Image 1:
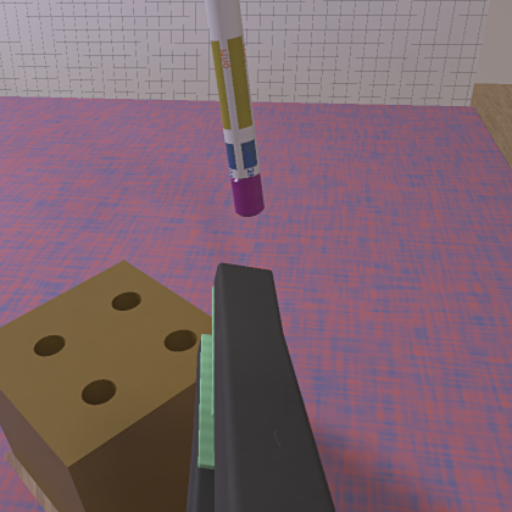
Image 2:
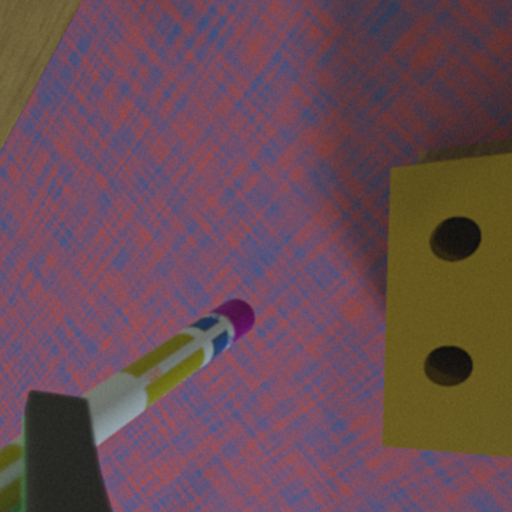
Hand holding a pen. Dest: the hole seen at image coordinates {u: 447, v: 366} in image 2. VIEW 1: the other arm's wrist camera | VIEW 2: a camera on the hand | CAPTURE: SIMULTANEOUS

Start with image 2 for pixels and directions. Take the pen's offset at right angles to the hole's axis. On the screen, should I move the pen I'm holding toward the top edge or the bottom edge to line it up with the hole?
bottom
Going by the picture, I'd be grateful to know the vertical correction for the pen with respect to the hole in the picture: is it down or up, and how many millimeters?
Down, 8.4 mm
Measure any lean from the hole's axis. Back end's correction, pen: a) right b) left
a
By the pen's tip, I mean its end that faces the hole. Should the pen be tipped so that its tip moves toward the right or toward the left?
Its tip should move toward the left.
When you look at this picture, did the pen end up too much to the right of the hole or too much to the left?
left
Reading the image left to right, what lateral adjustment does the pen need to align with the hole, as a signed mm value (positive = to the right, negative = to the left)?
+40.9 mm
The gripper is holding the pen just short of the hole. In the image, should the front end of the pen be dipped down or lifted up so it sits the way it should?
down
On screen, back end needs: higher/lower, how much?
Higher, 7°
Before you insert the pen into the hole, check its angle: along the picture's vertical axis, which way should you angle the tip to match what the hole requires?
Down
